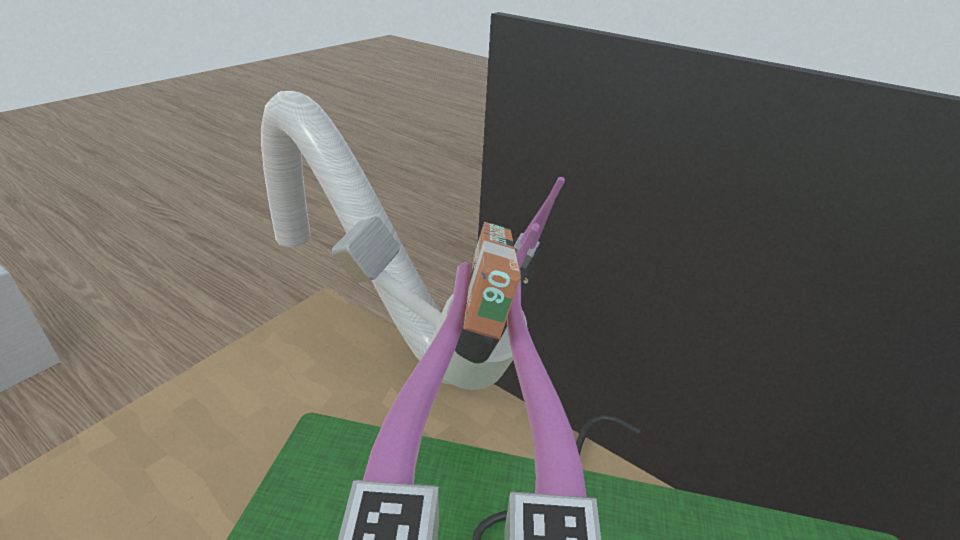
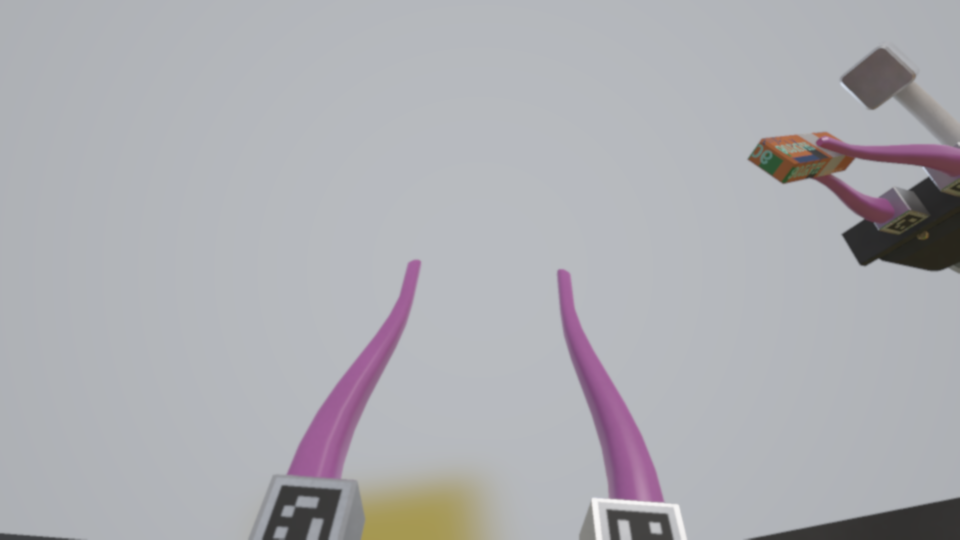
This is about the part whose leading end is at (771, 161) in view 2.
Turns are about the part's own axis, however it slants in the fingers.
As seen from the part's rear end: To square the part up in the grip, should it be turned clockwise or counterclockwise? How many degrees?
counterclockwise, 14°
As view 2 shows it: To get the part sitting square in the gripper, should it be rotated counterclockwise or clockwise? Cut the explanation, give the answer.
clockwise
